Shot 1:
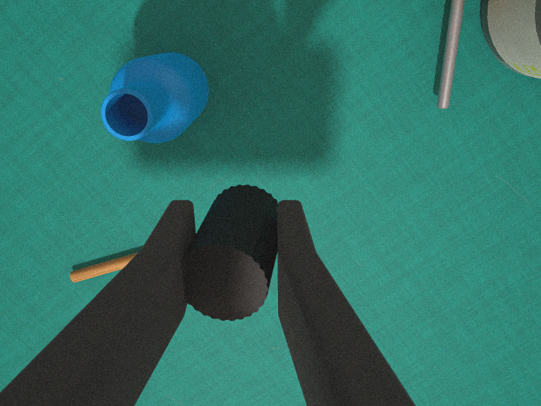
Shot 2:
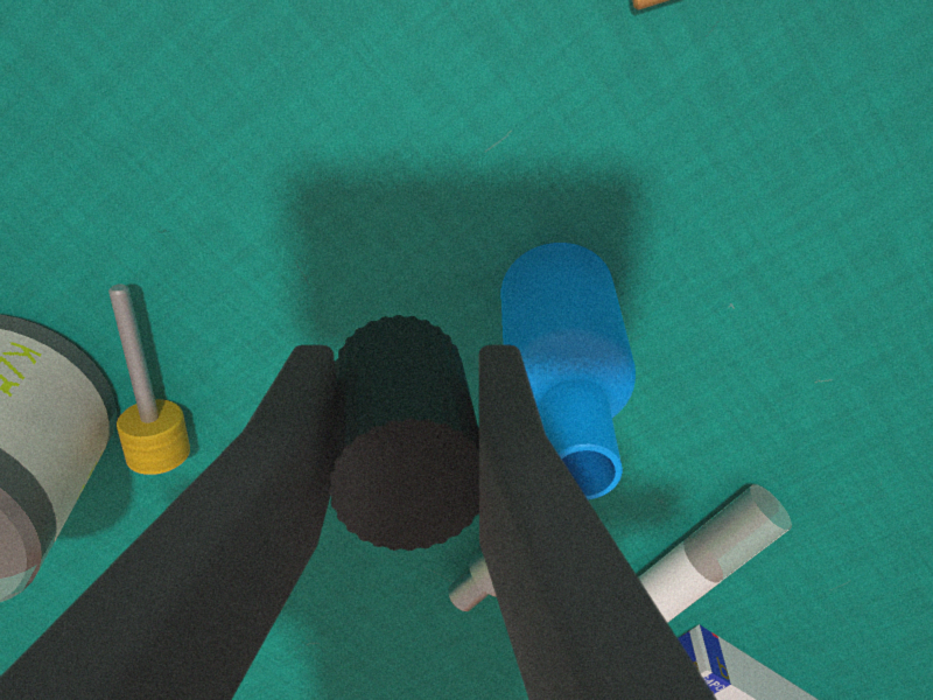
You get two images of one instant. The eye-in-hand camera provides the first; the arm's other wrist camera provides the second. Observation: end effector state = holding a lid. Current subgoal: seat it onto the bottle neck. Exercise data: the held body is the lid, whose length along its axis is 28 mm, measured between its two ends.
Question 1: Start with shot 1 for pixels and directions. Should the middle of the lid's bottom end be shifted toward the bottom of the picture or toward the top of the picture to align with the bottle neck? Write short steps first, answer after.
Leading end at x=247, y=218, bottle neck at x=126, y=115
Gap along the axis ≈ 5.5 mm
Pushed straight on, it lands at x=248, y=210
Its miss has a component of 95.5 px toward the bottom of the picture
Scale that way ≈ 3.87 px/mm
Offset = 95.5 / 3.87 = 24.7 mm
Answer: up

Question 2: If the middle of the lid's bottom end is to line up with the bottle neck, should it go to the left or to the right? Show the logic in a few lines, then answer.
Leading end at x=247, y=218, bottle neck at x=126, y=115
Gap along the axis ≈ 5.5 mm
Pushed straight on, it lands at x=248, y=210
Its miss has a component of 115.9 px to the right
Scale that way ≈ 3.98 px/mm
Offset = 115.9 / 3.98 = 29.1 mm
Answer: left

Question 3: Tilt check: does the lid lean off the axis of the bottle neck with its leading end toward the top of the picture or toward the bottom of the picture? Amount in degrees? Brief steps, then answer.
Leading end at x=247, y=218
20 mm back along its center line: x=230, y=262
If it were straight, that would be at x=241, y=251
The difference has a component of 11.6 px toward the bottom of the picture
At about 4.29 px/mm, that's 11.6 / 4.29 = 2.7 mm
Its back end leans asin(2.7 / 20) = 8° that way, so its leading end points toward the top of the picture
Answer: 8° up
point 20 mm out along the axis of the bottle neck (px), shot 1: x=98, y=130
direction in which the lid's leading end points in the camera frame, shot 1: [0.13, -0.45, 0.88]
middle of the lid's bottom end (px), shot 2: x=398, y=373
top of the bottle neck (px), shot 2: x=584, y=473
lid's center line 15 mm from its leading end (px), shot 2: x=404, y=428
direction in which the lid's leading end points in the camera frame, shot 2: [-0.13, -0.45, 0.88]
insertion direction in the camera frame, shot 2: [0.00, -0.57, 0.82]
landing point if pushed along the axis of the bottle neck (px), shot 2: x=401, y=352

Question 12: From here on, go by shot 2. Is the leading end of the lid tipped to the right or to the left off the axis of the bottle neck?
left

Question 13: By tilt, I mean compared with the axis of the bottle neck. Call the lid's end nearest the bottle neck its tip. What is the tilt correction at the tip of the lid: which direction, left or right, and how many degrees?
Right, 8°

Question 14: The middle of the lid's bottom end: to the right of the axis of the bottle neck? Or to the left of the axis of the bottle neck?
left

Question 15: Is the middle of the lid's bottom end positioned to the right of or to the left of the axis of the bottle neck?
left
